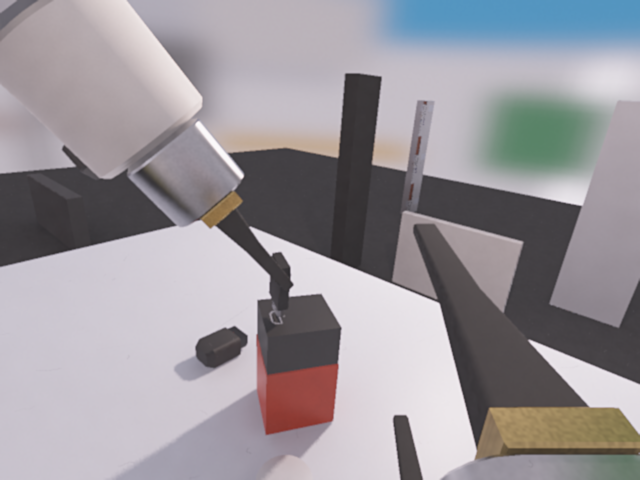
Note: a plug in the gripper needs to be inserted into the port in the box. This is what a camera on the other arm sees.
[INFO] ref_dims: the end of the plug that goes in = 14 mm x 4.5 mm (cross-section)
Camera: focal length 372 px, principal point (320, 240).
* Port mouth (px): (275, 317)
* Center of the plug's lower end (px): (277, 310)
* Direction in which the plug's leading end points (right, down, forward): [-0.12, 0.84, 0.53]
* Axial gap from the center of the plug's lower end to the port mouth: 5.7 mm
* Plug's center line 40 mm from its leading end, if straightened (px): (278, 258)
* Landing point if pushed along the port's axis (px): (277, 317)

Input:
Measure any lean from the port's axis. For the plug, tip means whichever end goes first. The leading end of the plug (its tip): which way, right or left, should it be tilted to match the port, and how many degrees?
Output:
Right, 2°

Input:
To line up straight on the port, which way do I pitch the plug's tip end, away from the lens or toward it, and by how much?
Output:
Toward the lens, 11°

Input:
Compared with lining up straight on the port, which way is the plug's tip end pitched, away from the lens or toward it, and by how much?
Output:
Away from the lens, 11°

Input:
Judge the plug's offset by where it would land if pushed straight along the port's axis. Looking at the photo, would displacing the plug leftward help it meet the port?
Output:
Yes

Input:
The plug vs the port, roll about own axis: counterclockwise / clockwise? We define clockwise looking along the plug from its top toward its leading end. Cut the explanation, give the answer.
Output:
Counterclockwise

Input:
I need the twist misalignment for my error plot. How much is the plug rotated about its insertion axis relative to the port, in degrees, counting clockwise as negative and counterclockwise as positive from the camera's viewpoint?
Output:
9°
